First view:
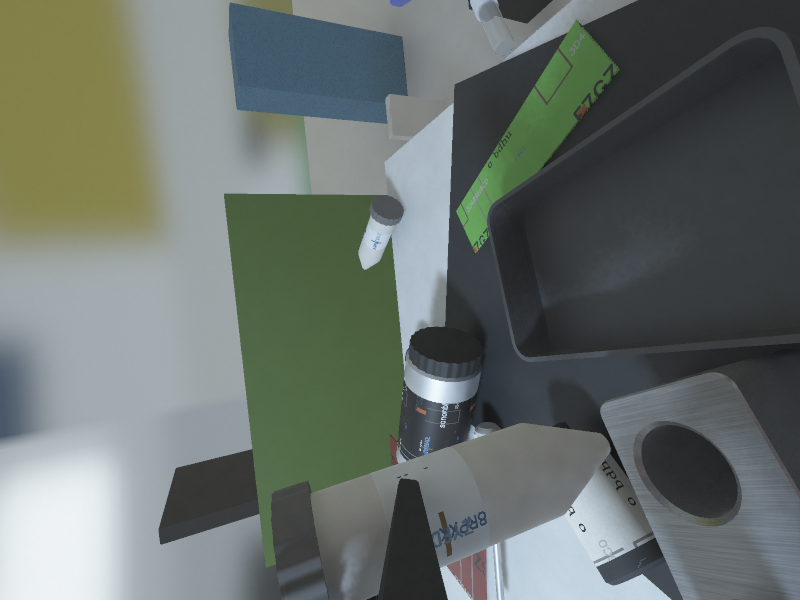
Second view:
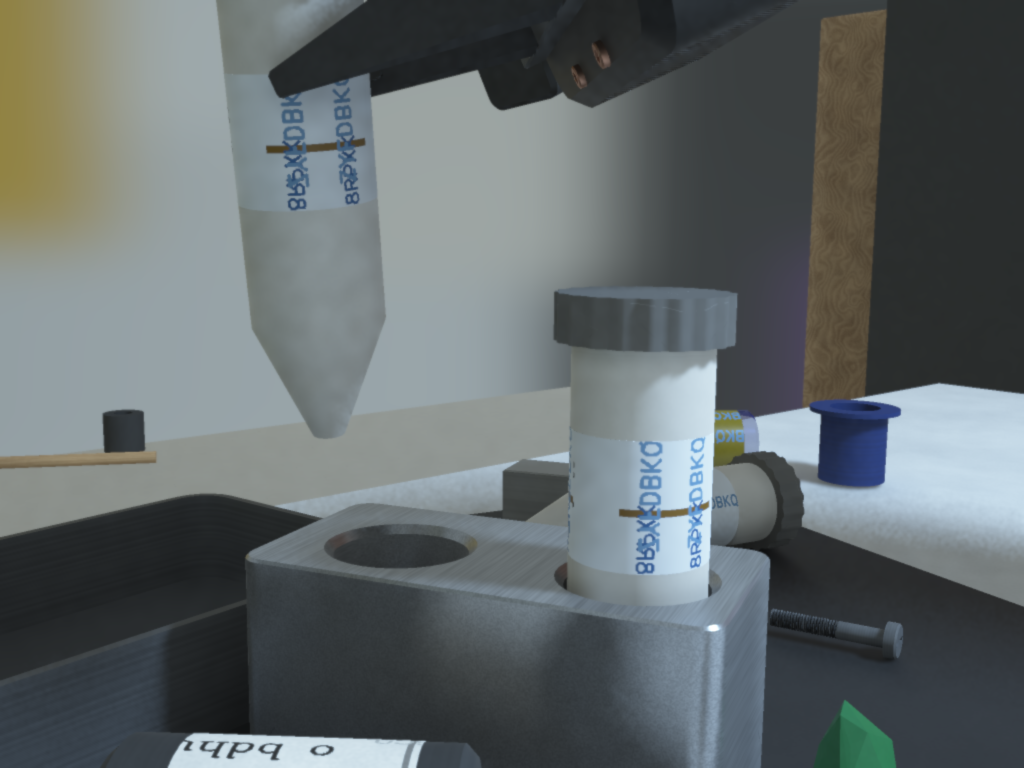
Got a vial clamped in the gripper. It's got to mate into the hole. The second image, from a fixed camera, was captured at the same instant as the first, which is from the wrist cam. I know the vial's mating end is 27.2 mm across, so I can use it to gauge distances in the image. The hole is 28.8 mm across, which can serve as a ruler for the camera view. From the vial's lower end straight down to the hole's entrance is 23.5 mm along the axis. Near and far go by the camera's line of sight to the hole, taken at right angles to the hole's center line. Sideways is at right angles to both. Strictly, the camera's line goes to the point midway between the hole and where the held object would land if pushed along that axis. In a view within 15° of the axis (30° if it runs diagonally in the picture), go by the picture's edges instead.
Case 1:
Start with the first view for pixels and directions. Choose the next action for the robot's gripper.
Tilt the vial's back end 10° toward the viewer, pivoting on its tip. Shift the vial 15.6 mm toward the bottom of the picture. Then push it straight in.
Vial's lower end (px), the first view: (601, 443)
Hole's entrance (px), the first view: (681, 471)
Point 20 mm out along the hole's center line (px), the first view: (641, 490)
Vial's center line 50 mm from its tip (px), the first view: (462, 496)
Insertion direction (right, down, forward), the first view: [0.90, -0.10, 0.41]
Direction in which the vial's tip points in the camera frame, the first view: [0.94, -0.20, 0.27]
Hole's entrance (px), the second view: (401, 544)
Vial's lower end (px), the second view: (329, 432)
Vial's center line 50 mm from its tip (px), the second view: (308, 196)
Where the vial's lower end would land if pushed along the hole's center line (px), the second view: (330, 540)
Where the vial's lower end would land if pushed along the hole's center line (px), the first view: (648, 426)
